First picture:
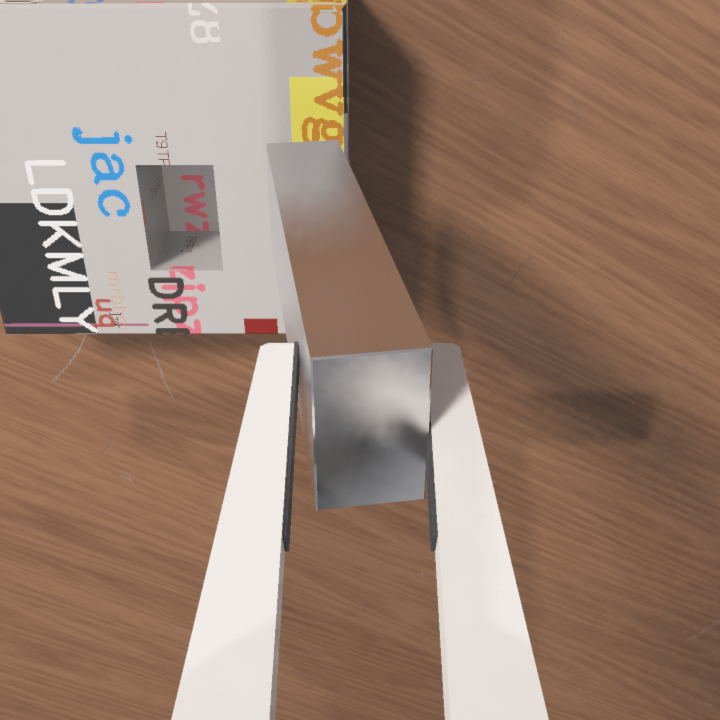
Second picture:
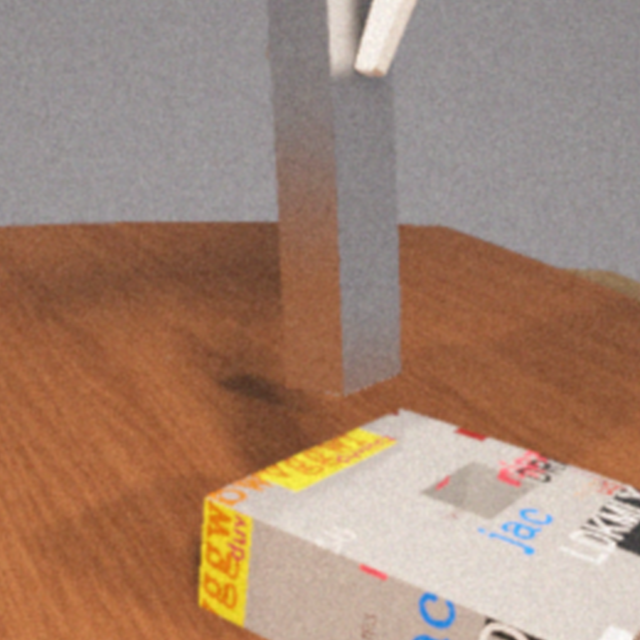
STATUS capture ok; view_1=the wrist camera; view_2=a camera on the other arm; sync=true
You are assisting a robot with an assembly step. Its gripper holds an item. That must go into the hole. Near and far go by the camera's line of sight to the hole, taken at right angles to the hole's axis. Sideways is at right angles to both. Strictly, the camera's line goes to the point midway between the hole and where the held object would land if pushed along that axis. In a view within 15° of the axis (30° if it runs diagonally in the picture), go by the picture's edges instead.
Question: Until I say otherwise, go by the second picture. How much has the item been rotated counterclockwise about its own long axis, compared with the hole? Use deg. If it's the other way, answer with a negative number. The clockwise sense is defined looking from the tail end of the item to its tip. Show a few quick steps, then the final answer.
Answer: Across its tip, its midline runs from [317, 377] to [373, 384]
Matched to the hole, that would run from [317, 377] to [373, 384]
So it's rolled about 0°
Final answer: 0
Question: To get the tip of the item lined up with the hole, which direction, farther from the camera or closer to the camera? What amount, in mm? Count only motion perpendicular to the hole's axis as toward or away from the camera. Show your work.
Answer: The second picture: tip at [344, 380], hole at [481, 488]
The first picture: tip at [304, 196], hole at [180, 219]
Let g be the gap along the axis, d the offset away from the second picture's camera, and s the offset to the right in the second picture
s ≈ -35.0 mm
In the second picture it looks 18.6 mm out along the axis: 0.92 g + 0.39 d + 0.03 s = 18.6
In the first picture it looks 21.6 mm across the axis (right is positive): 0.83 d - 0.56 s = 21.6
Solving: g = 20.3 mm, d = 2.4 mm
Final answer: 2.4 mm closer
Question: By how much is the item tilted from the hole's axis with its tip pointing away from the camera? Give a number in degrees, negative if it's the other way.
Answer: -4
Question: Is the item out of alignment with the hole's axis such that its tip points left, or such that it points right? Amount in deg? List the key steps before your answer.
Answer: Tip at [344, 380]
50 mm back along its center line: [337, 162]
If it were straight, that would be at [368, 164]
The difference has a component of 32.7 px left
At about 4.58 px/mm, that's 32.7 / 4.58 = 7.1 mm
Its tail end leans asin(7.1 / 50) = 8° that way, so its tip points right
Final answer: 8° right
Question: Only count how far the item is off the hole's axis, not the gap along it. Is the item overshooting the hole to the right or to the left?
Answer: left
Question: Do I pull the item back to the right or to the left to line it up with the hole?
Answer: right
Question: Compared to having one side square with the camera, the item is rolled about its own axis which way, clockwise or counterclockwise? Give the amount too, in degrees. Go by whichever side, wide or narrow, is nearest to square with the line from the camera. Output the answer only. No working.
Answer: 34° clockwise
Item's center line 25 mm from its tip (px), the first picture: [316, 242]
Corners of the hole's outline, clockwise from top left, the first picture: [135, 164], [213, 164], [223, 270], [150, 270]
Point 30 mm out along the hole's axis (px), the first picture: [155, 272]
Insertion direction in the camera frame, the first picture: [0.00, -0.53, 0.85]
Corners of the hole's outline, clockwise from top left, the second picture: [417, 493], [472, 460], [539, 484], [491, 520]
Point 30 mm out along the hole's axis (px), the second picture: [502, 366]
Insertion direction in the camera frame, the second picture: [-0.07, 0.89, 0.45]
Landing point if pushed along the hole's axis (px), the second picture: [335, 461]
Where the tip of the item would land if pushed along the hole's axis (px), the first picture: [308, 166]
